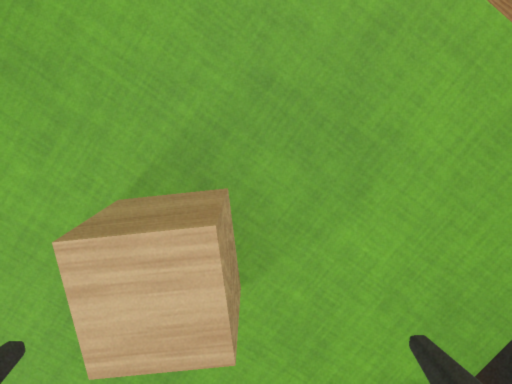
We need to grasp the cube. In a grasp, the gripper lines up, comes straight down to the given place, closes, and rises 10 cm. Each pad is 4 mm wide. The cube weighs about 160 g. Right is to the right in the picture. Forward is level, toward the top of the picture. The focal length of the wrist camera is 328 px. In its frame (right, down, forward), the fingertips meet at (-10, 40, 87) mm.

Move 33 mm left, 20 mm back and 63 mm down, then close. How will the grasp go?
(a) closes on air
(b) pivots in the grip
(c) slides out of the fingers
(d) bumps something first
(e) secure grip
e
